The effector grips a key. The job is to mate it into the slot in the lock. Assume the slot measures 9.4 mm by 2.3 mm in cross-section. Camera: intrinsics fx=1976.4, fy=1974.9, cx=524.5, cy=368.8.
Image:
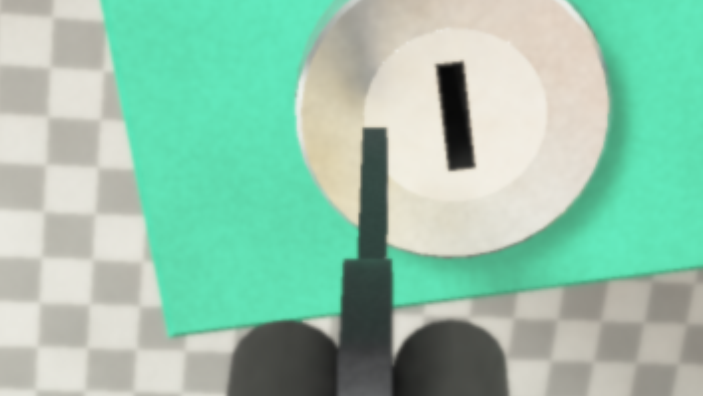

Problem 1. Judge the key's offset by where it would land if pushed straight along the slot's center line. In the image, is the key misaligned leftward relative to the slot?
Yes

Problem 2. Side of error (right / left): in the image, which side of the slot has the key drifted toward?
Left

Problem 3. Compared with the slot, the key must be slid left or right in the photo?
Right

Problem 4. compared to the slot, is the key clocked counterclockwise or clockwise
clockwise

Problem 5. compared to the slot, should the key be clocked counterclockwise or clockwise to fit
counterclockwise

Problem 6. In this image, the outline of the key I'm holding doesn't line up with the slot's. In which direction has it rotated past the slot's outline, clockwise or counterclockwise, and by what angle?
Clockwise, 6.7°.

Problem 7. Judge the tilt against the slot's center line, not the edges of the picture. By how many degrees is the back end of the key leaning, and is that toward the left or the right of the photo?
3.1°, toward the left.

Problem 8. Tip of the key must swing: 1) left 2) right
1
